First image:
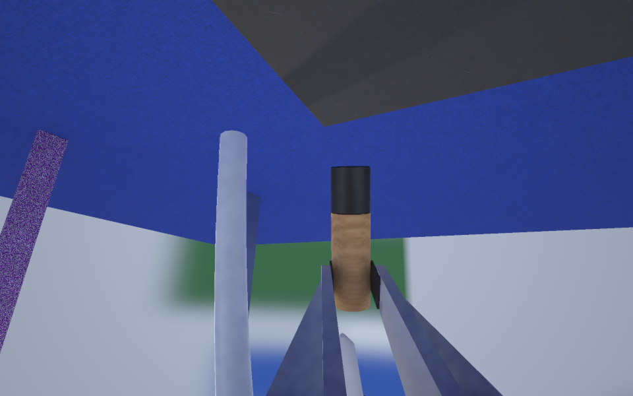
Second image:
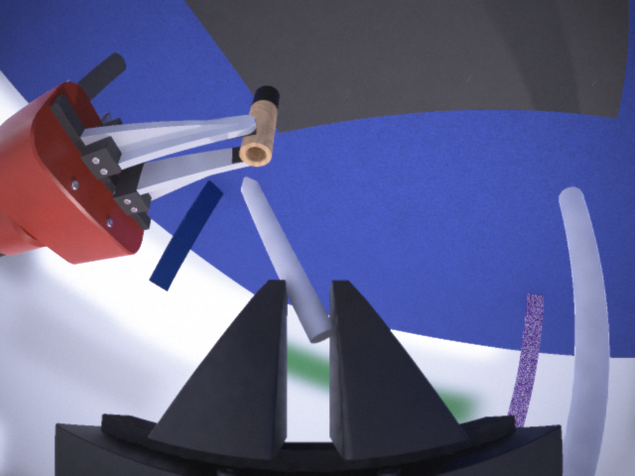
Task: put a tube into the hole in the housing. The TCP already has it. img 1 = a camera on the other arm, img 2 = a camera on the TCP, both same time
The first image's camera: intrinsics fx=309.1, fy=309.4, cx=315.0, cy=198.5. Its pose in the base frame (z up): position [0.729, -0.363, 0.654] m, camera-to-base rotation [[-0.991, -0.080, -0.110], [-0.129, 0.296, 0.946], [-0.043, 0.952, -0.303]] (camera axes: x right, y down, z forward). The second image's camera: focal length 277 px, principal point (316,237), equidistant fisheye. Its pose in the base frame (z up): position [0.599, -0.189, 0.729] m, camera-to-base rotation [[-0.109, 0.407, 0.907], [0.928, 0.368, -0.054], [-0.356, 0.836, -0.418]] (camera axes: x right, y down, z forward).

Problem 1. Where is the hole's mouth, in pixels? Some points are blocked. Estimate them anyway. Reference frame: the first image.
(351,303)

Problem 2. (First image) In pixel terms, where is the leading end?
(342,335)

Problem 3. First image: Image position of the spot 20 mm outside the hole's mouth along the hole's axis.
(351,351)

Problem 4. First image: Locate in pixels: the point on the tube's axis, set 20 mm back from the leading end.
(348,366)

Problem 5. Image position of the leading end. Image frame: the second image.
(246,178)

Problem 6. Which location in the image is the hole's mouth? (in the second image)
(255,155)

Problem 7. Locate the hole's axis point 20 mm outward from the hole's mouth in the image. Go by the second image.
(250,187)

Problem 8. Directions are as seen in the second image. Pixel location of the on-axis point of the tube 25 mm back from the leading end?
(262,213)

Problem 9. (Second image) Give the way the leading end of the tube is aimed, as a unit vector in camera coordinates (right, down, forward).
[-0.43, -0.69, 0.58]

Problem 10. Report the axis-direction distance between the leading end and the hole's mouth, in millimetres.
11.1

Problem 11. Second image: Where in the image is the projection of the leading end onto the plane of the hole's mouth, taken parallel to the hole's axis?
(249,161)

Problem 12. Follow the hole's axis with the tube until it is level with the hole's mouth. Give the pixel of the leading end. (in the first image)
(342,307)

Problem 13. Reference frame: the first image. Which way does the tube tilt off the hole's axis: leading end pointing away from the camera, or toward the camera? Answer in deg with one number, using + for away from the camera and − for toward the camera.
-25.2

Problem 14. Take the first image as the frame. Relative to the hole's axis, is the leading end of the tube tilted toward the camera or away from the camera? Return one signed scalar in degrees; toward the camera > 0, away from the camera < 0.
+25.2

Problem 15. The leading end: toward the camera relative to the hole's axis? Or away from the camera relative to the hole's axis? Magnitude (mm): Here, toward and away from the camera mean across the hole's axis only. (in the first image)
4.1 mm toward

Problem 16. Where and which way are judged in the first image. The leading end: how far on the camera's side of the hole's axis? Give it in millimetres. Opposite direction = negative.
+4.1

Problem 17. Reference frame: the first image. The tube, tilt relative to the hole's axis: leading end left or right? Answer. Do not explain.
left

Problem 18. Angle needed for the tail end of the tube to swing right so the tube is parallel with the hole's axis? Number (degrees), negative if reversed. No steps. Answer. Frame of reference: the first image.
-6.6

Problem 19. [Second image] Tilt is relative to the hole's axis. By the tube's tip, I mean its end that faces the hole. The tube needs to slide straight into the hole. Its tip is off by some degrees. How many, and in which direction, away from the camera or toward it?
16.7 degrees, away from the camera.

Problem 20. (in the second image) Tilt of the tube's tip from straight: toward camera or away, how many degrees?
Away, 16.7°

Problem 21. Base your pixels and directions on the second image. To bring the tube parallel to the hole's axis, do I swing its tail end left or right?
left

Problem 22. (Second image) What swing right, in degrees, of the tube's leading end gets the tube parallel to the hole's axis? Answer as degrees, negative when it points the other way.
+20.1
